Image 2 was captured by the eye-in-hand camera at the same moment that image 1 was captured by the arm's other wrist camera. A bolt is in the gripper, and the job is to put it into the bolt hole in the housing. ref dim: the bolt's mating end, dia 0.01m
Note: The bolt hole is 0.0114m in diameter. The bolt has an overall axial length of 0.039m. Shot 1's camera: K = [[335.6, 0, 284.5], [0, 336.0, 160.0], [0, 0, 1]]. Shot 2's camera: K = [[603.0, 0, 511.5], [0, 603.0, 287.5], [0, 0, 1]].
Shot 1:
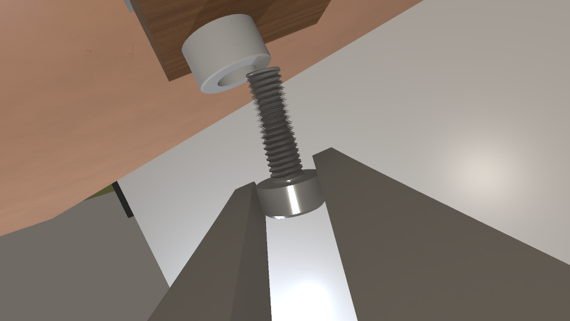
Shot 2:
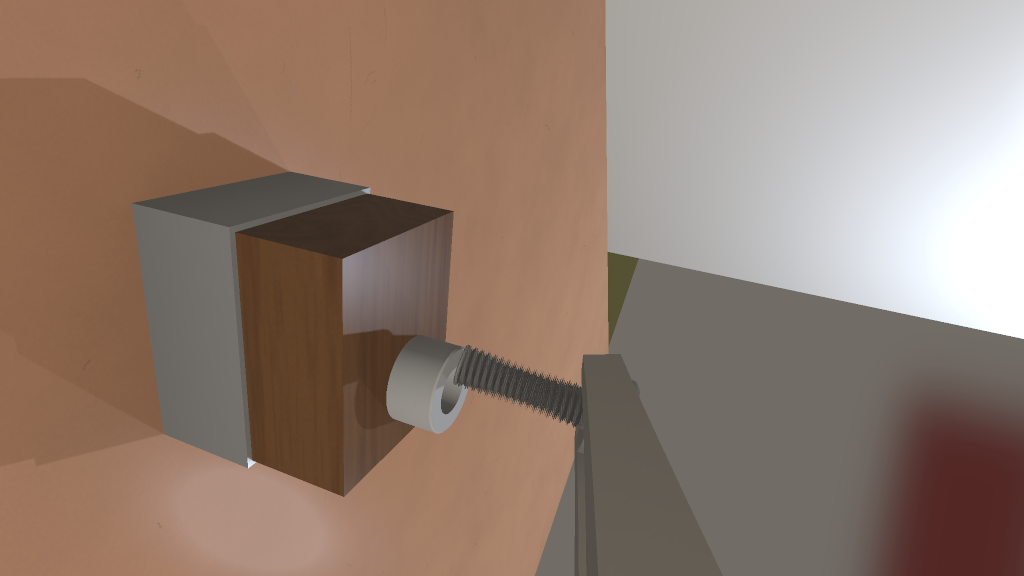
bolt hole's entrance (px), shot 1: (237, 75)
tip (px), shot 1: (262, 71)
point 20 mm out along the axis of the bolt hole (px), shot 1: (270, 143)
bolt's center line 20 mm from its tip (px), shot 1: (279, 142)
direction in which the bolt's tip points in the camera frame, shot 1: [-0.23, -0.96, -0.15]
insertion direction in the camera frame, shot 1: [-0.44, -0.90, -0.01]
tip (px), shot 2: (460, 364)
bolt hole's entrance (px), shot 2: (452, 390)
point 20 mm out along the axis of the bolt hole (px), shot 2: (532, 415)
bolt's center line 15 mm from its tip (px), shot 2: (522, 386)
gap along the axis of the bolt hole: 1.3 mm
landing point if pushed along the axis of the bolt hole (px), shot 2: (455, 362)
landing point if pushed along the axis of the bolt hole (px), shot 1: (260, 66)

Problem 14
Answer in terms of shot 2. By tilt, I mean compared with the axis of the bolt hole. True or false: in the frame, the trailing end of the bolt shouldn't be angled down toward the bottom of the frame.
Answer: True

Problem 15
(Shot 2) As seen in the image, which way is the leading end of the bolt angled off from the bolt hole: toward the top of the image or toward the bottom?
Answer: top

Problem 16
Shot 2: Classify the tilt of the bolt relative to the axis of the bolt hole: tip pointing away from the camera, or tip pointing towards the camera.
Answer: towards

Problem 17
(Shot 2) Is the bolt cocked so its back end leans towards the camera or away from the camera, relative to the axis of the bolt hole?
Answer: away

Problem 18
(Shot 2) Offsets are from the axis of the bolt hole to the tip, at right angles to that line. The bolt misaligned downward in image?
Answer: No

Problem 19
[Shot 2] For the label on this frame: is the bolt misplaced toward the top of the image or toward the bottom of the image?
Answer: Top

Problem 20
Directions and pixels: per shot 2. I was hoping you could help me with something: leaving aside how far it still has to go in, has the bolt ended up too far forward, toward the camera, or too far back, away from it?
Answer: forward

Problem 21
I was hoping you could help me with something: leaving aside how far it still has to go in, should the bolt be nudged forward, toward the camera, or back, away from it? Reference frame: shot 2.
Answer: back

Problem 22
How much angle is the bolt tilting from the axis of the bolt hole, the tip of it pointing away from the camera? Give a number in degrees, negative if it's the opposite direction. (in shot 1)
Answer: -8.1

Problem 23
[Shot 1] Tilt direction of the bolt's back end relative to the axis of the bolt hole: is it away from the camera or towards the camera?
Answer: away
